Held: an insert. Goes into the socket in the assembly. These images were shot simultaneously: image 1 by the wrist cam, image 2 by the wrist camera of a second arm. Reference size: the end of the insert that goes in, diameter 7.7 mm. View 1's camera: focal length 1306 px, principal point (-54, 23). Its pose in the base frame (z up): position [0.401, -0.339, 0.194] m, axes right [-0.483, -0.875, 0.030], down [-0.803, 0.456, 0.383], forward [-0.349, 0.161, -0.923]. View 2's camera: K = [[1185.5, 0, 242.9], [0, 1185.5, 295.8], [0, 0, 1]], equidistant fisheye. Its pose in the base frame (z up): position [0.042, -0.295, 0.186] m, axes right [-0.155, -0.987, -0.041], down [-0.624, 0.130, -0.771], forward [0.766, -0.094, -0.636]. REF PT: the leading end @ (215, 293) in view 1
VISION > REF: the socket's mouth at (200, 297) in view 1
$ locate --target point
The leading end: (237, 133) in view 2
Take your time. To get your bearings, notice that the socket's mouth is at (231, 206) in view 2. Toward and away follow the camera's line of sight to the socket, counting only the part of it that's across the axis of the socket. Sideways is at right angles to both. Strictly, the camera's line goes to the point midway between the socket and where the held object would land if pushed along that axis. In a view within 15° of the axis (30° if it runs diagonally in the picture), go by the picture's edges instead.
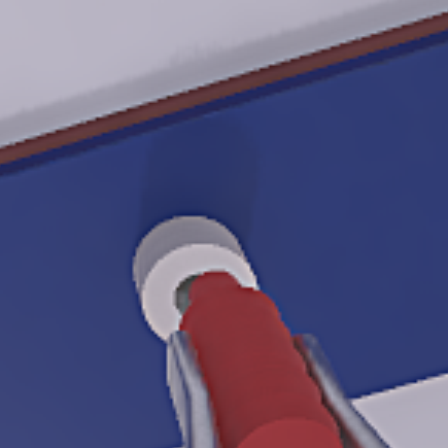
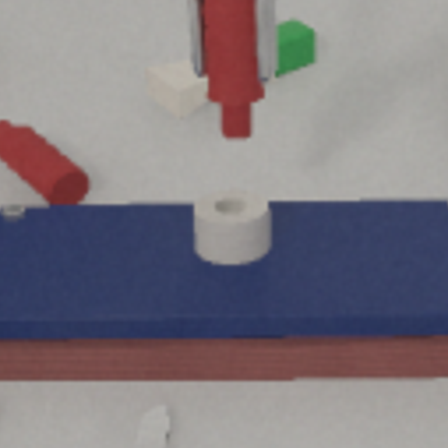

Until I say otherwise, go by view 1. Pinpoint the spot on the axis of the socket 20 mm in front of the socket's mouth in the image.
(224, 361)
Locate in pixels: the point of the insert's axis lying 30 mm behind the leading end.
(262, 405)
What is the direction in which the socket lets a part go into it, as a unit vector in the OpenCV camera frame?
[0.02, -0.25, 0.97]
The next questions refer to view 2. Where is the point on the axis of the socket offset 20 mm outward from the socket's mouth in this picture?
(227, 130)
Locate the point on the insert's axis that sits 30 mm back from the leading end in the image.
(233, 16)
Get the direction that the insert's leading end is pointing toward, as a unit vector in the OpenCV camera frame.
[0.03, 0.85, 0.53]
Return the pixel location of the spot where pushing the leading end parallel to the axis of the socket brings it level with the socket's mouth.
(239, 190)
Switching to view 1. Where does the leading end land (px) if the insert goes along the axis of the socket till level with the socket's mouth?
(196, 248)
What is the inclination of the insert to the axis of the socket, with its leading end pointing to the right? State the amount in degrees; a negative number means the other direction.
0
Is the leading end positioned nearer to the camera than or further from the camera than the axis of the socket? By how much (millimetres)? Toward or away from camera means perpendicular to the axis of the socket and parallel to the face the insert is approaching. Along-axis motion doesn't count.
nearer, 8.1 mm
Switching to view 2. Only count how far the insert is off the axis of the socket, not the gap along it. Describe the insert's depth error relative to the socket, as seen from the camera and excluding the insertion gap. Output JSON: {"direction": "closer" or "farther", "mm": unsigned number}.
{"direction": "farther", "mm": 8.1}
